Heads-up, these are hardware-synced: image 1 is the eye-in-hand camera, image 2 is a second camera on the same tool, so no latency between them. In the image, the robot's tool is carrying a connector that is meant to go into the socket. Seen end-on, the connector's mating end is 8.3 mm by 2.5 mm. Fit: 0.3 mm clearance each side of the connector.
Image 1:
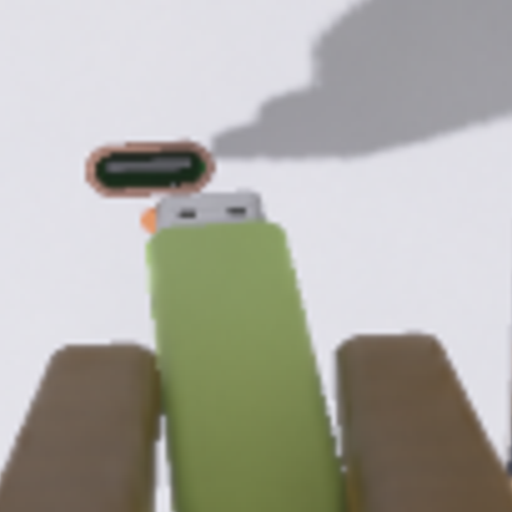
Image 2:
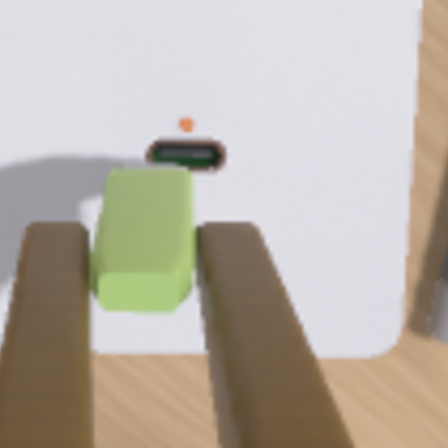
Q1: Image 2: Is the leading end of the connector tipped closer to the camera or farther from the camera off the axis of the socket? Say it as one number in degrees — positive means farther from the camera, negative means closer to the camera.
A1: 6
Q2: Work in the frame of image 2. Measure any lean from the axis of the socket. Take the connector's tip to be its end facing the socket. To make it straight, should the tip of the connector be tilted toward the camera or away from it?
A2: The tip should be tilted 6° toward the camera.
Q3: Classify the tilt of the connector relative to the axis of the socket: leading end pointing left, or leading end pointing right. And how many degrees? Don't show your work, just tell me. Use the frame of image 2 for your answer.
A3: right, 2°
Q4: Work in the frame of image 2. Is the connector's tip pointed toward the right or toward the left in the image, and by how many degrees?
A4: Toward the right, 2°
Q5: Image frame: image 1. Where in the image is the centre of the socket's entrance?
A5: (149, 169)
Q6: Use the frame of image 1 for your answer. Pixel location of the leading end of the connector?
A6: (208, 206)
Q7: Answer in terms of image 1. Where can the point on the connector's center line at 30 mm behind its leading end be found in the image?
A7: (248, 442)
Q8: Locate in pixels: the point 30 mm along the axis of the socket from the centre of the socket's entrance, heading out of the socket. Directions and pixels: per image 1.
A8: (152, 348)
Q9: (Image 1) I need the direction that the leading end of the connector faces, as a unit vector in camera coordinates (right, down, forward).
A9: [-0.11, -0.54, 0.83]
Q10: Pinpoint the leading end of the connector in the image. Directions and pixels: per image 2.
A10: (152, 173)
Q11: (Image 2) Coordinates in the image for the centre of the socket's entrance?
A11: (186, 156)
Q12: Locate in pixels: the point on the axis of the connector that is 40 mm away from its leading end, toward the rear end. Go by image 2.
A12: (140, 278)
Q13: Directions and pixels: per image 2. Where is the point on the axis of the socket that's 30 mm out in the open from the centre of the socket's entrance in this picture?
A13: (196, 248)
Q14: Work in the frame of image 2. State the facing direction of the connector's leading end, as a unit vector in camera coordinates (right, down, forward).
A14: [0.08, -0.15, 0.99]
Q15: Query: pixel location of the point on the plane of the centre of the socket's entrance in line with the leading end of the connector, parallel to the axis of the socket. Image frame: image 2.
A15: (151, 154)
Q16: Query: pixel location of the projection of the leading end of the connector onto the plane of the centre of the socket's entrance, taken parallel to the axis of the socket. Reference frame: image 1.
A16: (205, 169)
